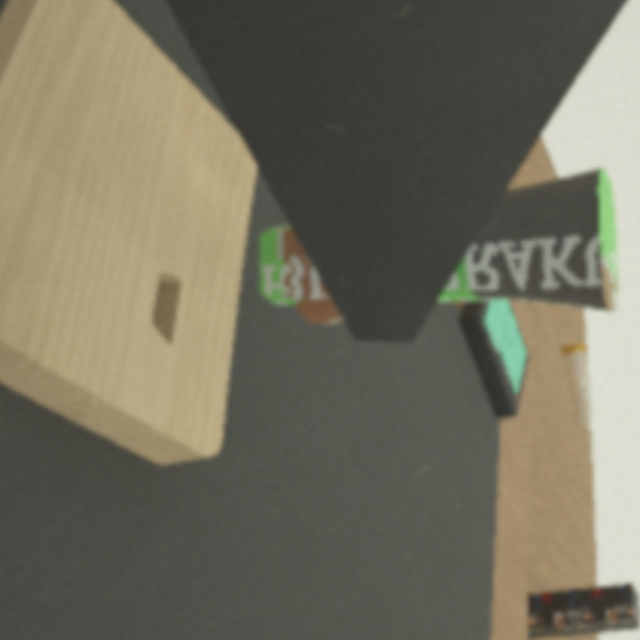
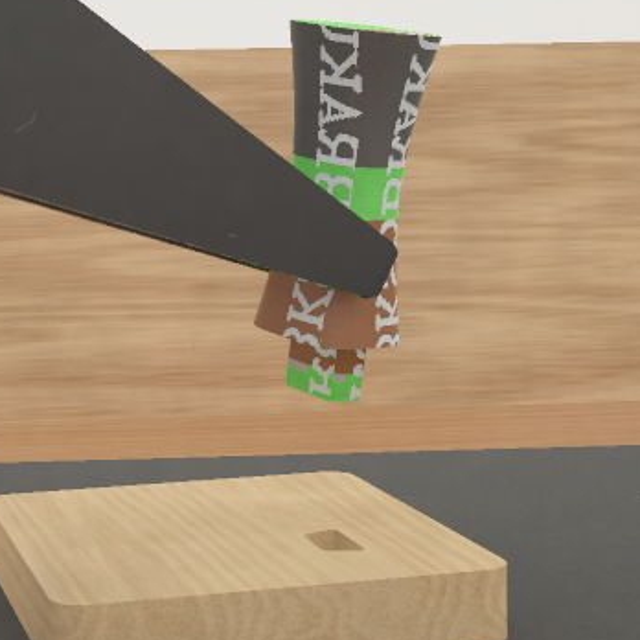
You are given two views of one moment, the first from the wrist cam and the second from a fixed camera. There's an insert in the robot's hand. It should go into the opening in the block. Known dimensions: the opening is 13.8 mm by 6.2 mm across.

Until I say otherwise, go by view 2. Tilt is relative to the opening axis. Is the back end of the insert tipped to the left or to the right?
right
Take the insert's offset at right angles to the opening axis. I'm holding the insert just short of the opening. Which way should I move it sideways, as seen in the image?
Right.
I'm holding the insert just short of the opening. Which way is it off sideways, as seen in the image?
Left.
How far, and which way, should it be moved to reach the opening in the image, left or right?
1.8 mm right
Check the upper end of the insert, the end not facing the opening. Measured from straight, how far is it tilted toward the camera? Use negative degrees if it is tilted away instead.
5.4°
